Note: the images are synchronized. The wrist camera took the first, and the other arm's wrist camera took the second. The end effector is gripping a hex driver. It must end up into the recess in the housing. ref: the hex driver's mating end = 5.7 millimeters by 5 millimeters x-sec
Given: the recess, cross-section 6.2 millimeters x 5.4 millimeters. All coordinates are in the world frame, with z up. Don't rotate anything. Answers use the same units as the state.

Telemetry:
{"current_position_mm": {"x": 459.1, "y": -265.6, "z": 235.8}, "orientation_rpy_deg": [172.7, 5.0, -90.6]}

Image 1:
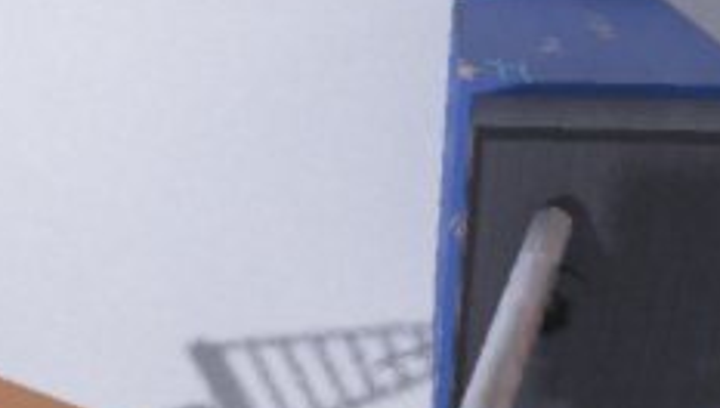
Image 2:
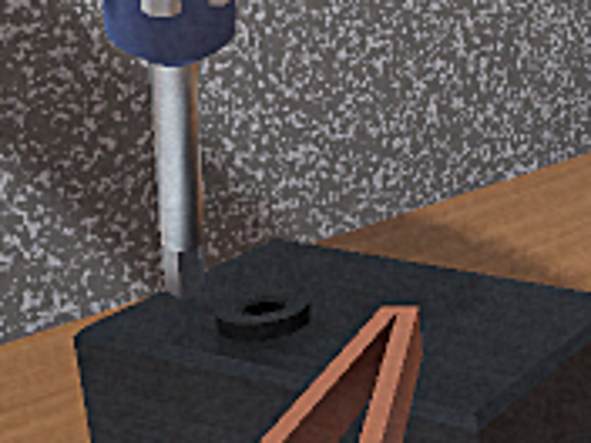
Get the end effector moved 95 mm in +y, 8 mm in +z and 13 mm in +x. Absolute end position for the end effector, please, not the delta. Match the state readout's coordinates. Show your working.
Now at {"x": 459.1, "y": -265.6, "z": 235.8}
Move by {"x": 13.0, "y": 95.0, "z": 8.0}
x: 459.1 + 13.0 = 472.1
y: -265.6 + 95.0 = -170.6
z: 235.8 + 8.0 = 243.8
Answer: {"x": 472.1, "y": -170.6, "z": 243.8}
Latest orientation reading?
[172.7, 5.0, -90.6]
